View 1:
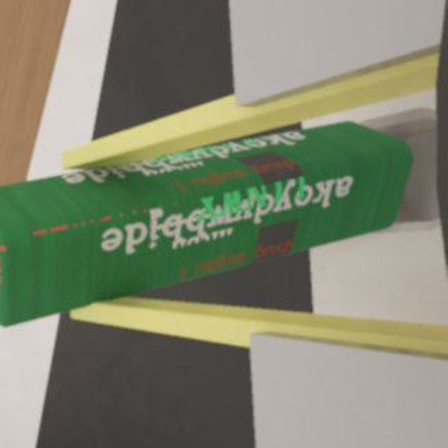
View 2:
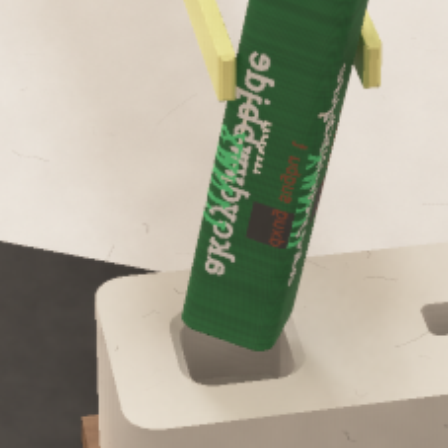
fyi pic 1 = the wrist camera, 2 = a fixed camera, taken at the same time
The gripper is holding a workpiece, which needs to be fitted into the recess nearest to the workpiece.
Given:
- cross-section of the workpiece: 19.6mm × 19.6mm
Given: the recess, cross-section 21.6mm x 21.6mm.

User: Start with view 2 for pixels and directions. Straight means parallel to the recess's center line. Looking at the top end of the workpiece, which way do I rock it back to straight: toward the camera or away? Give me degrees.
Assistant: Away from the camera, 2°
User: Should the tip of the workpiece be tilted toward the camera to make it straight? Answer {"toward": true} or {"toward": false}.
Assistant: {"toward": true}
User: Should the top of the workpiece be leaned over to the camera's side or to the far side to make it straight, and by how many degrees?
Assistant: To the far side, 2 degrees.
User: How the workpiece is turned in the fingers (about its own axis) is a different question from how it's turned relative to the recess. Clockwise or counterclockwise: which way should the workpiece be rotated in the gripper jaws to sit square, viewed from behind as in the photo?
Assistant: Counterclockwise
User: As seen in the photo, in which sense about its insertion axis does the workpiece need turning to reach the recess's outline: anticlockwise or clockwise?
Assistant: anticlockwise
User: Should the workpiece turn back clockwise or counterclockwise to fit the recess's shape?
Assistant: counterclockwise
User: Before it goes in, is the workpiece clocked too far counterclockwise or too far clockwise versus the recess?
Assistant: clockwise
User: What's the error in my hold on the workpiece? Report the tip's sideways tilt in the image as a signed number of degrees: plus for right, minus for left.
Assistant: -9°
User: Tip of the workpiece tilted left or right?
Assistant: Left
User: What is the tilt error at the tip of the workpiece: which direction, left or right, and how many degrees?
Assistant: Left, 9°
